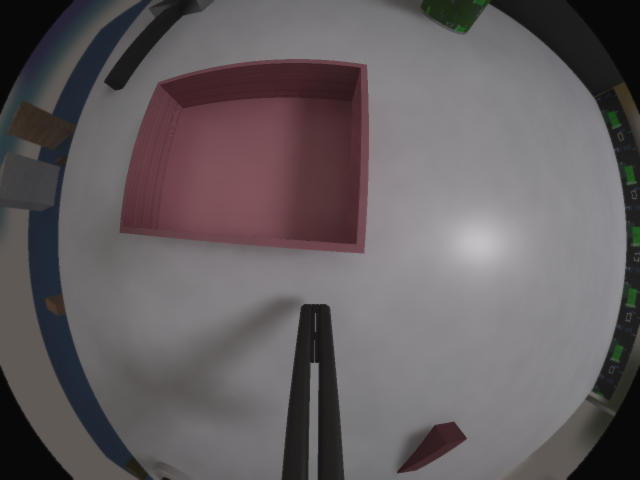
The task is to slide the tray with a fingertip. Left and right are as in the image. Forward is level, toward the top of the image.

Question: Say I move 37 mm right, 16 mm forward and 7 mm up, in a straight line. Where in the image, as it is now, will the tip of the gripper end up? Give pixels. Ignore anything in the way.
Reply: [380, 280]

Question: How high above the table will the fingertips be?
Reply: 22 mm

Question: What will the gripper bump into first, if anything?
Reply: Nothing
